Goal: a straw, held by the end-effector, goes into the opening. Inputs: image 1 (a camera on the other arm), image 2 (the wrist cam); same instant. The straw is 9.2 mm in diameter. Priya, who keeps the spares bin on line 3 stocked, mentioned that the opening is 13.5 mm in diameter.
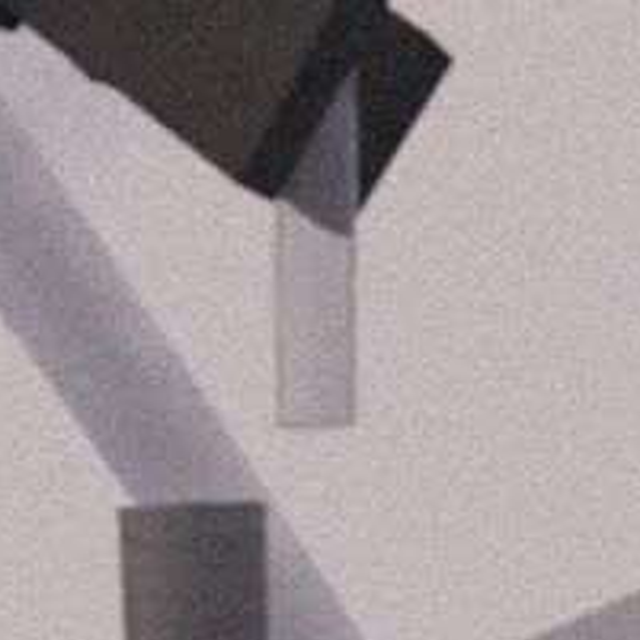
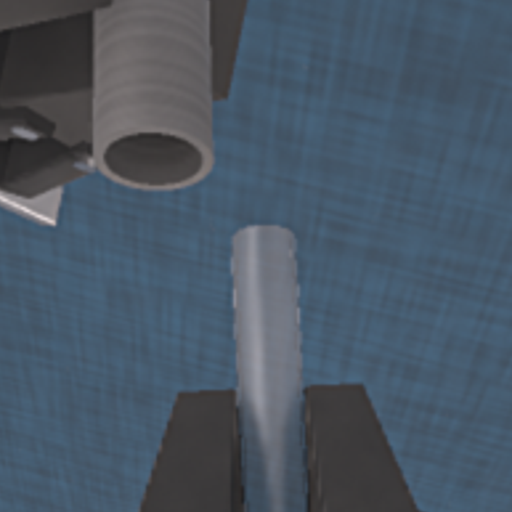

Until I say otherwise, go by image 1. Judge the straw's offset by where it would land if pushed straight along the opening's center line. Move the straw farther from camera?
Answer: No
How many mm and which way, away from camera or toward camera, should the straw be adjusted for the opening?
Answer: 8.6 mm toward the camera.
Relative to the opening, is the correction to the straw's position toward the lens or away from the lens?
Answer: Toward the lens
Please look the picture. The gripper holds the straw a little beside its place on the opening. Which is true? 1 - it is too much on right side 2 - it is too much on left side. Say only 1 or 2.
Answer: 1
